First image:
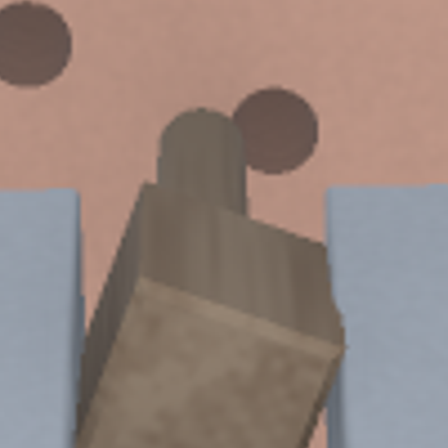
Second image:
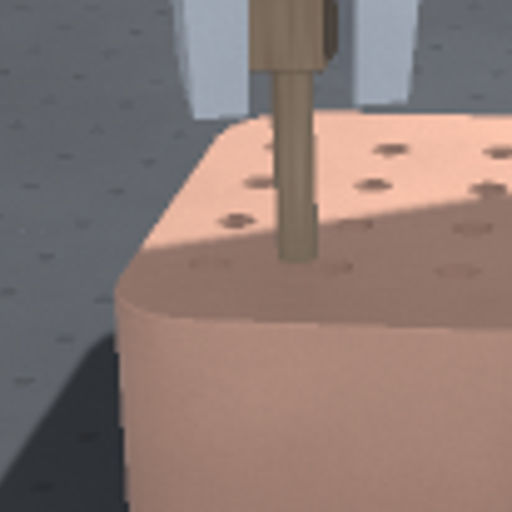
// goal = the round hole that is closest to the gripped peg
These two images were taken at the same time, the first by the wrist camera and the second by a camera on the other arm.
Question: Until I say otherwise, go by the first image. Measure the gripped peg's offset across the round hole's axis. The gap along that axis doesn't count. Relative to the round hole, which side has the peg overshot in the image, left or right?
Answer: Left
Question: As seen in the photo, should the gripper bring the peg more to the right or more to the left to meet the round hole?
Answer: It should bring it more to the right.
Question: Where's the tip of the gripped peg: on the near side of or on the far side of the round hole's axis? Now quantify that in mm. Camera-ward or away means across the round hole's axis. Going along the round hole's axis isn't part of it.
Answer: far side, 0.2 mm
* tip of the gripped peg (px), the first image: (201, 149)
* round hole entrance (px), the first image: (273, 131)
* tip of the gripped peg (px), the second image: (298, 256)
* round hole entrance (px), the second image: (332, 267)
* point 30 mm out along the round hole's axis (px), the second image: (323, 7)
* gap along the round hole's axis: 1.9 mm
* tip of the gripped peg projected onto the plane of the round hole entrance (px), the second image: (298, 271)
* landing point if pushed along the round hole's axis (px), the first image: (201, 139)
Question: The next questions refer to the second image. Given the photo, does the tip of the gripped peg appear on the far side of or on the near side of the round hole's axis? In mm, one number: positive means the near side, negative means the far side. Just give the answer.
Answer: 1.0
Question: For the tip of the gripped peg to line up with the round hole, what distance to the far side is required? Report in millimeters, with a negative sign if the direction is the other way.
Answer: 1.0
